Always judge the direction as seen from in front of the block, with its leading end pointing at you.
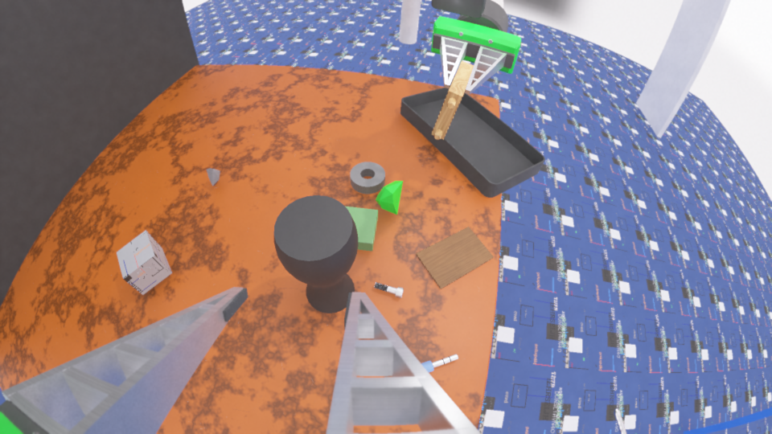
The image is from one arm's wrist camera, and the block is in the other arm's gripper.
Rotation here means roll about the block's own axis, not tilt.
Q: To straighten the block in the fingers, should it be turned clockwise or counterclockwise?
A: counterclockwise

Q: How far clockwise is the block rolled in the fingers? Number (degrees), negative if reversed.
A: 9
